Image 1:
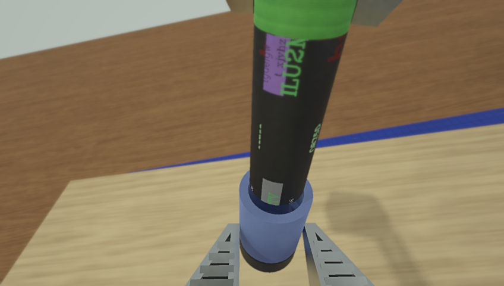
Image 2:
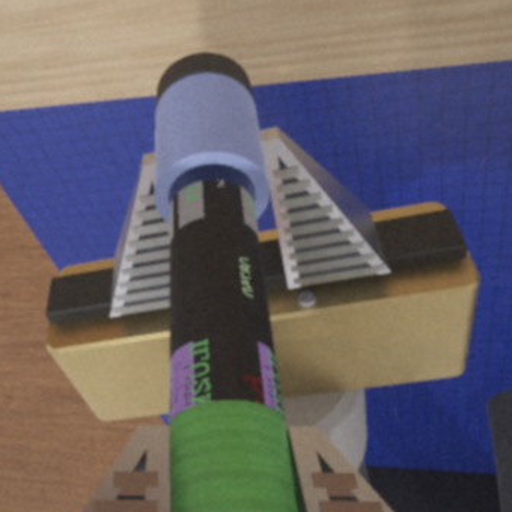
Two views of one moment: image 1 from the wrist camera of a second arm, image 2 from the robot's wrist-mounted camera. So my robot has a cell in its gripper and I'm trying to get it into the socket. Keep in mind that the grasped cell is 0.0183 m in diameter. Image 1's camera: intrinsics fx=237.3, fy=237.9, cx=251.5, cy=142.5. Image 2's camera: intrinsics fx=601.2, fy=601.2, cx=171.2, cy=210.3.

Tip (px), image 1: (276, 182)
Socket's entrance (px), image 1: (275, 189)
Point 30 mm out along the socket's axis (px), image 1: (287, 119)
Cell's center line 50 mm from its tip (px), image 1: (301, 19)
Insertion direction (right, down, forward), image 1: [-0.03, 0.74, 0.67]
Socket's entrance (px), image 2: (211, 197)
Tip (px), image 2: (212, 209)
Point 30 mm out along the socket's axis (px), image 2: (220, 308)
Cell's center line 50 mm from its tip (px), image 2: (227, 433)
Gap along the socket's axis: 4.0 mm
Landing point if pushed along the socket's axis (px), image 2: (211, 197)
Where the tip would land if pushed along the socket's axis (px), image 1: (275, 189)
